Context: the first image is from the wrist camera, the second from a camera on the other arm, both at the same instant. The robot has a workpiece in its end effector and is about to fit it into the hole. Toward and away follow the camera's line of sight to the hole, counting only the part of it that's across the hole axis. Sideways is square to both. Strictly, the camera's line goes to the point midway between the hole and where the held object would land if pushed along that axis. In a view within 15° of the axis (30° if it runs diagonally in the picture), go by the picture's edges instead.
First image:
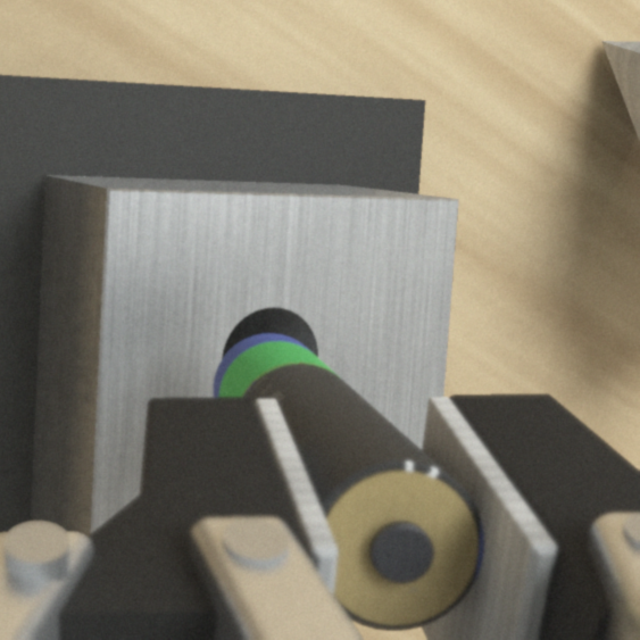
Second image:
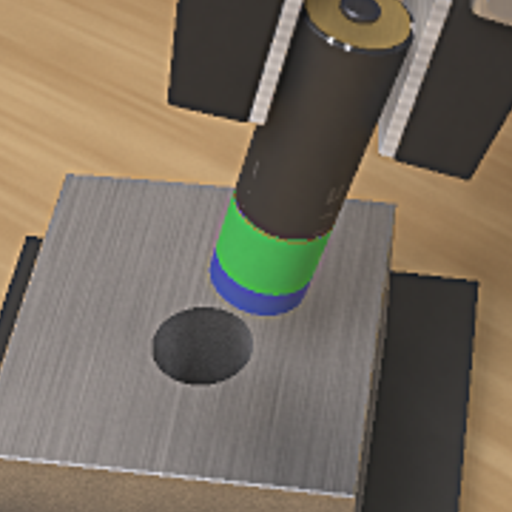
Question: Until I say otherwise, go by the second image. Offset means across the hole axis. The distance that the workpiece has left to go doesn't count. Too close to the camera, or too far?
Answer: Too close.

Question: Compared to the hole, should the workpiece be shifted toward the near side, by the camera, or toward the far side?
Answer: Toward the far side, 2.2 mm.

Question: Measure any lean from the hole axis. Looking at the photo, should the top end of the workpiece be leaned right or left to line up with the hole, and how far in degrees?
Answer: Left, 14°

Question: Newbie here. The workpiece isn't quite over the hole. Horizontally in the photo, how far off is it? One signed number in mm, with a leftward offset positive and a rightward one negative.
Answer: -8.7 mm

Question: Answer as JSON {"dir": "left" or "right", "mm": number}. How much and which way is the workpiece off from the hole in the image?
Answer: {"dir": "right", "mm": 8.7}

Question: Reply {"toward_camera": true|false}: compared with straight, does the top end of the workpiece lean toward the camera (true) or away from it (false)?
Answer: {"toward_camera": true}

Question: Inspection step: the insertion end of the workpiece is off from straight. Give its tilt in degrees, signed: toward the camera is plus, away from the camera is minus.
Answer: -2°
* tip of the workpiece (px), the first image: [267, 387]
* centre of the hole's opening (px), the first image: [270, 359]
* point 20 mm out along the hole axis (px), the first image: [341, 394]
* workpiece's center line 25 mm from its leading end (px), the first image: [318, 449]
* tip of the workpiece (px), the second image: [257, 278]
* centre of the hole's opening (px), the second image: [202, 345]
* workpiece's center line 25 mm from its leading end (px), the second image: [303, 157]
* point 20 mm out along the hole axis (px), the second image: [195, 256]
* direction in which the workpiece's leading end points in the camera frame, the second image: [-0.28, 0.46, 0.84]
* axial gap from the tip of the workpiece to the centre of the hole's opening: 17.0 mm
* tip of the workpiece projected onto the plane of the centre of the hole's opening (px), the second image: [259, 353]
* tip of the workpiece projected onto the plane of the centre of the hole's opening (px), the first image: [214, 358]

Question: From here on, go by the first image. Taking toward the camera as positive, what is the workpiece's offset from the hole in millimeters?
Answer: 8.2 mm

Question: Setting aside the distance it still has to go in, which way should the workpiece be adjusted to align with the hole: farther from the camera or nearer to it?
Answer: Farther
